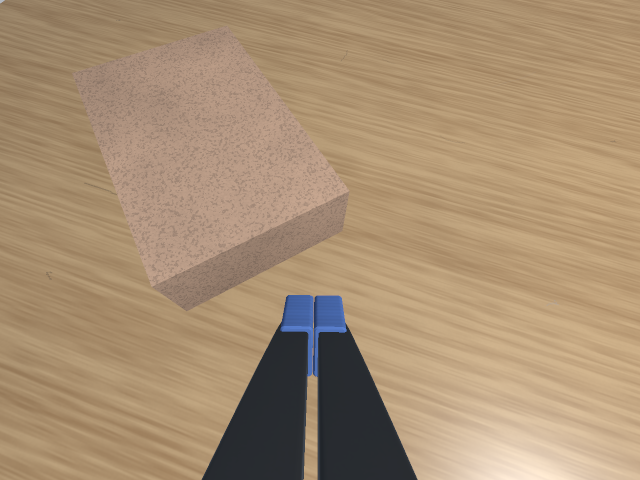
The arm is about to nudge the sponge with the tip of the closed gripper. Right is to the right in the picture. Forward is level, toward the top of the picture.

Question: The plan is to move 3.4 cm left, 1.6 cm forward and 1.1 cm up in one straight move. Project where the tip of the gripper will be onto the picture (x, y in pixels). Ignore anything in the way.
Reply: (208, 257)

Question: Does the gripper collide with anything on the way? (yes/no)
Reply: yes
